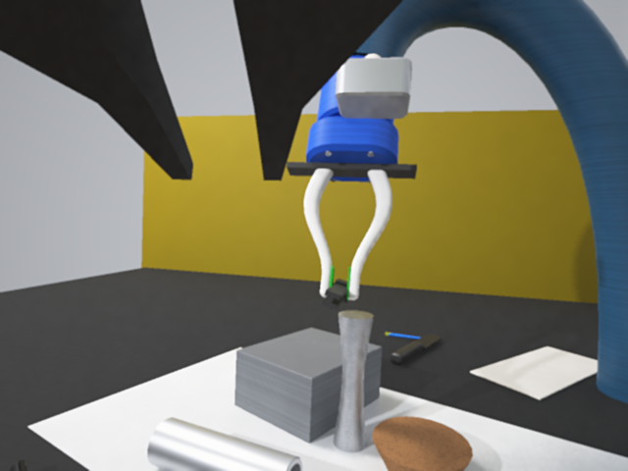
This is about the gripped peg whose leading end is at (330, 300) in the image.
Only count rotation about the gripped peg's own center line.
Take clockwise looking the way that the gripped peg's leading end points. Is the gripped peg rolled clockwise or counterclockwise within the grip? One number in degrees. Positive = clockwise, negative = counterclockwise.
-16
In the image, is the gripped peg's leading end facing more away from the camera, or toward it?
toward
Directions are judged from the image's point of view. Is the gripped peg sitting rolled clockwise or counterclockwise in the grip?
clockwise
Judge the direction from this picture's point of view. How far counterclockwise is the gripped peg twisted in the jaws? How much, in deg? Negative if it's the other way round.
-16
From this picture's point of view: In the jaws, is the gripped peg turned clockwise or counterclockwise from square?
clockwise
